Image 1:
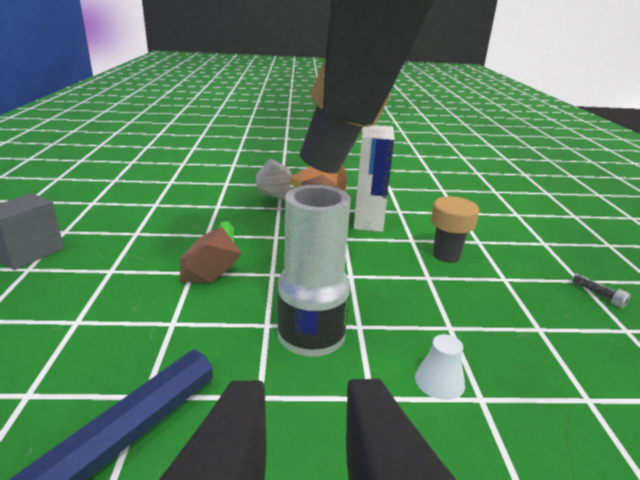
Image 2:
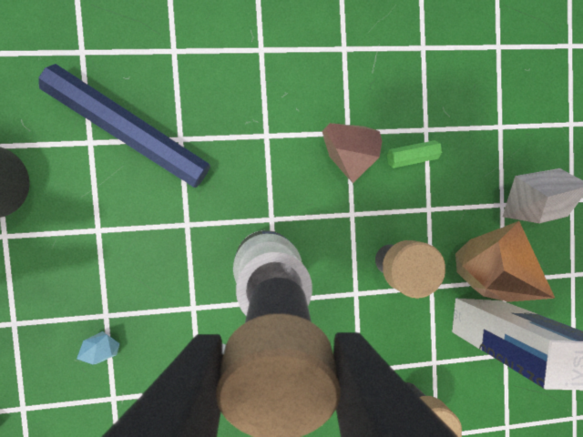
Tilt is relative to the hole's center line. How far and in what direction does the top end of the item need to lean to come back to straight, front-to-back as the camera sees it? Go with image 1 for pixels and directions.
5° away from the camera
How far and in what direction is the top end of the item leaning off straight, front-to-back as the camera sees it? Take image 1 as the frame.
5° toward the camera
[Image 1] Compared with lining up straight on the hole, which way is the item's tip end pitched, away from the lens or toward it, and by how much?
Away from the lens, 5°
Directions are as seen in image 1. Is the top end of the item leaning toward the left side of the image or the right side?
Right side
